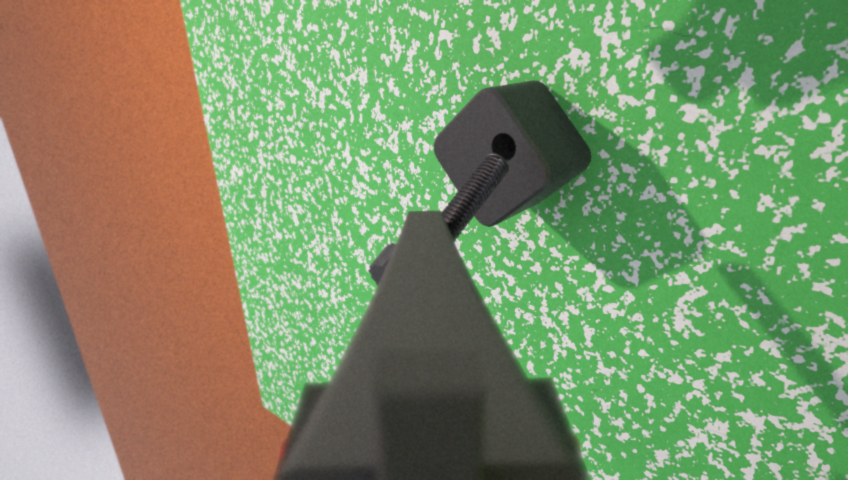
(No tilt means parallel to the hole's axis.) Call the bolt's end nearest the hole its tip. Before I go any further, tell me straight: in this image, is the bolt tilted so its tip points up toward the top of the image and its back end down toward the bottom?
Yes
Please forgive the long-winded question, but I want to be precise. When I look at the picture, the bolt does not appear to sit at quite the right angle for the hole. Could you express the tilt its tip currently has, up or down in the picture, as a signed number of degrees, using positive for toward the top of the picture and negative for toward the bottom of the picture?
+26°
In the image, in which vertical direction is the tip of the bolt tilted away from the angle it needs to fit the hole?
Up
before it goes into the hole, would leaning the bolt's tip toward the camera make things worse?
yes
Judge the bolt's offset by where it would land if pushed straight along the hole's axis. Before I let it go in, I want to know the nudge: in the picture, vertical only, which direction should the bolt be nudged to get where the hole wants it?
Up
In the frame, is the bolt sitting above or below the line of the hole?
Below
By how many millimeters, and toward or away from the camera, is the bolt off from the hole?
6 mm toward the camera.
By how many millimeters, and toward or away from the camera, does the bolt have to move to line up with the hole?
6 mm away from the camera.
